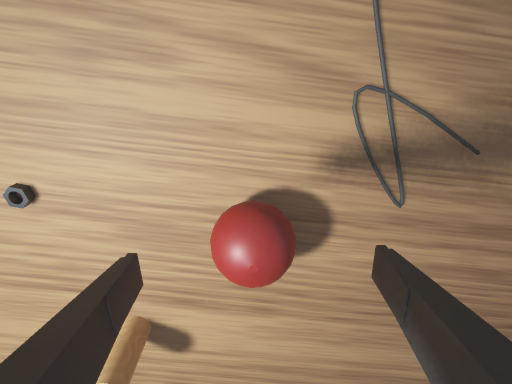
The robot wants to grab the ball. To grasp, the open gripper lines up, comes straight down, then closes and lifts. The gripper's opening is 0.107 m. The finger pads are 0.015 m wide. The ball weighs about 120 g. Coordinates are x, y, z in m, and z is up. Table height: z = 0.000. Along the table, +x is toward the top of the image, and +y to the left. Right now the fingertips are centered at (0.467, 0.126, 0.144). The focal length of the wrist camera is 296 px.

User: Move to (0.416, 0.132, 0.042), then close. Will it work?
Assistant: Yes.

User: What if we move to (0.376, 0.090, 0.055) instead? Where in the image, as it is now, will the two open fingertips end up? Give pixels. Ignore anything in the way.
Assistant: (234, 294) and (359, 290)

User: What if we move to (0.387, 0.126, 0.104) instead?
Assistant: (177, 331) and (334, 325)
